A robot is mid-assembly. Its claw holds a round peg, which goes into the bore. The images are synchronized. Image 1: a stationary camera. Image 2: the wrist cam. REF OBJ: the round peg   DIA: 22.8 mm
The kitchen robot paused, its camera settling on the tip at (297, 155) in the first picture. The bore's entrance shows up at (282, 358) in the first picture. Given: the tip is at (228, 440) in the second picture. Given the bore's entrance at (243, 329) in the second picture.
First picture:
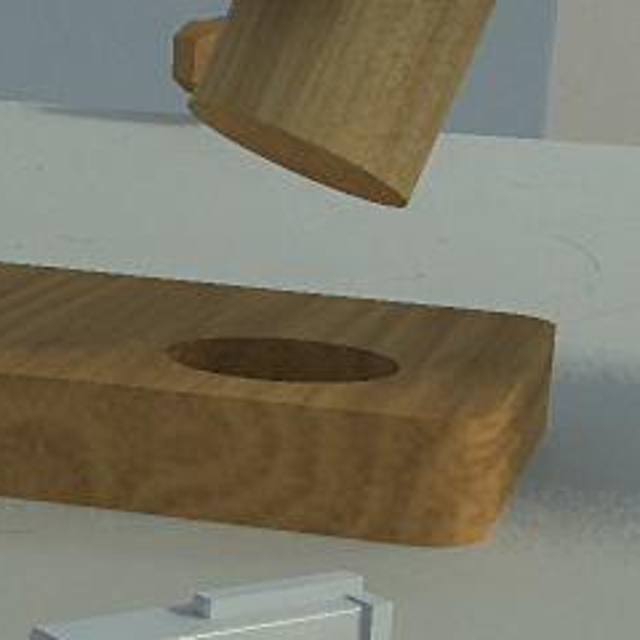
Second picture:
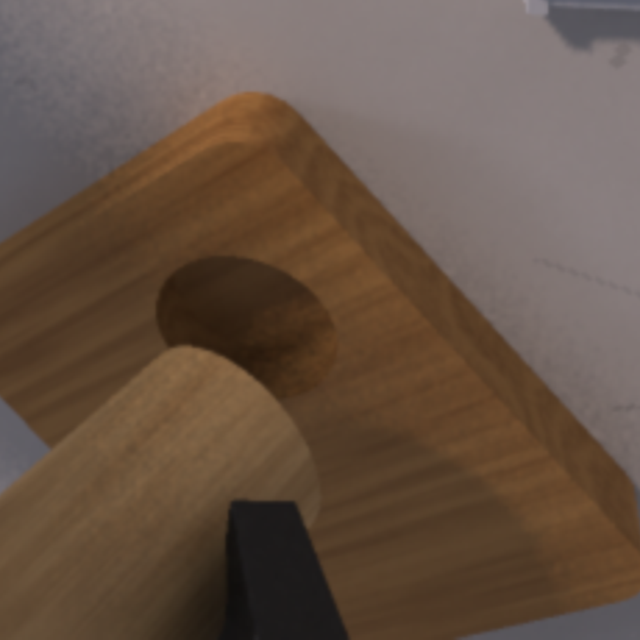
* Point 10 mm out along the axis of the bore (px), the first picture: (289, 256)
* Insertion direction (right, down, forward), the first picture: [-0.06, 0.94, 0.33]
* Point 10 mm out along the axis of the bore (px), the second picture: (228, 387)
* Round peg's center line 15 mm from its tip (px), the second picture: (141, 529)
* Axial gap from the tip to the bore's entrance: 20 mm
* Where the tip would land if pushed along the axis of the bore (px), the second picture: (259, 316)
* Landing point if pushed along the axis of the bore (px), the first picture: (282, 365)
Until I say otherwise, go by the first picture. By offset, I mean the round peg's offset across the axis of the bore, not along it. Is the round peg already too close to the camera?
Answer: Yes
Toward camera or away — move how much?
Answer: 3 mm away from the camera.
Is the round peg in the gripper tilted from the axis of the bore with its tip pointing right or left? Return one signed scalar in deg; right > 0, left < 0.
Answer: -20
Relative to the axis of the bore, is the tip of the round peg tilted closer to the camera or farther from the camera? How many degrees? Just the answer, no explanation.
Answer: 14° closer
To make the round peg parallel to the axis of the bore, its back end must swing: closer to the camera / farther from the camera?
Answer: Closer
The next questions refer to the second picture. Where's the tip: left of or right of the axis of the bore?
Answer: Right
